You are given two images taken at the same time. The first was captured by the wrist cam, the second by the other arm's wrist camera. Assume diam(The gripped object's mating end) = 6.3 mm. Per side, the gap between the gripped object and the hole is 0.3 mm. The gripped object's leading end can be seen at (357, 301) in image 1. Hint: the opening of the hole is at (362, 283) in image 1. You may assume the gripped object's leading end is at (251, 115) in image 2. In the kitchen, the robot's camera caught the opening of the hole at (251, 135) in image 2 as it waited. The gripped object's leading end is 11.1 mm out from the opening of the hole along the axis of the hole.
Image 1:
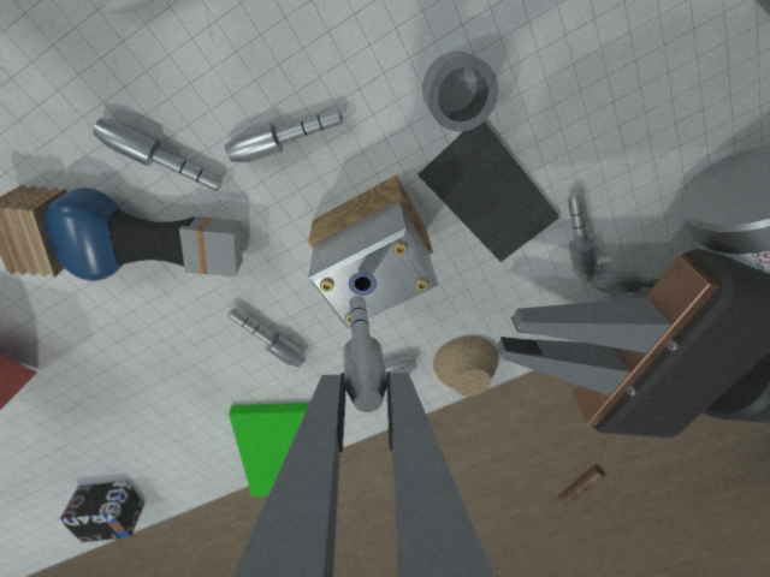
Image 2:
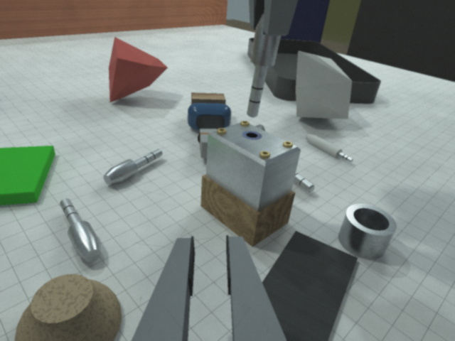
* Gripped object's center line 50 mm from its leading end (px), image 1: (367, 395)
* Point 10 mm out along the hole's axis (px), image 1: (363, 297)
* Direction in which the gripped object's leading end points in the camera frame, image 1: [-0.11, -0.51, 0.85]
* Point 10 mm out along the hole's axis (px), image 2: (254, 119)
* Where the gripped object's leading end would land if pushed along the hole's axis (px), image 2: (249, 133)
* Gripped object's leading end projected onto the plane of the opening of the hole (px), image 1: (357, 285)
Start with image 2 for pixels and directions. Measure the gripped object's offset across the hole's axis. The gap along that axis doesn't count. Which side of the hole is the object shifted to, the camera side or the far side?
The far side, 1.9 mm.
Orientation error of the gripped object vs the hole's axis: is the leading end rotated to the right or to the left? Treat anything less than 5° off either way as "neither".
neither
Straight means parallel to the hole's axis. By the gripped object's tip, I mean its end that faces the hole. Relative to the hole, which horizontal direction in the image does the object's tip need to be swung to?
Right
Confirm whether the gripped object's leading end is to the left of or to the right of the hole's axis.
Left
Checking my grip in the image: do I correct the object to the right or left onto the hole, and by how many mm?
Right, 1.5 mm
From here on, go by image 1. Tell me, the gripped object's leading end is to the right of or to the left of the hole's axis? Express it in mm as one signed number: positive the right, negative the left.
-2.3
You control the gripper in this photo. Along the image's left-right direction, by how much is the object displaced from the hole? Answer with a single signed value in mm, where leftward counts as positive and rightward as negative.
+2.3 mm
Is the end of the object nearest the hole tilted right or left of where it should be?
left
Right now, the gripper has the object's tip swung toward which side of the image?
Left
